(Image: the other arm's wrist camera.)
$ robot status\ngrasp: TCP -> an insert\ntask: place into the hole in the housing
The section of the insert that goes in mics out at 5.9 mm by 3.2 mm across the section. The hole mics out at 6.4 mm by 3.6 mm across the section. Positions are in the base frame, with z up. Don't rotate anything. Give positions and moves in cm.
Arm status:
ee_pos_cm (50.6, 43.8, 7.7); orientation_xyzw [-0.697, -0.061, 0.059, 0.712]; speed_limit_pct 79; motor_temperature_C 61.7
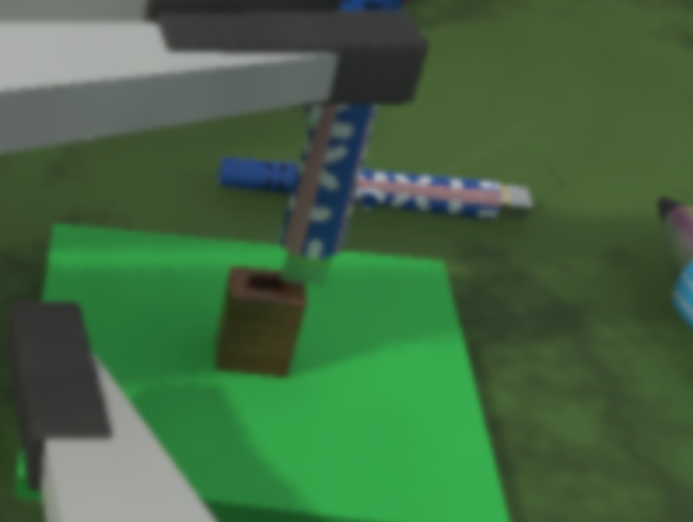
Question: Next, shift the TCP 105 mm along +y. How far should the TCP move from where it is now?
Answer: (0.0, 10.5, 0.0)
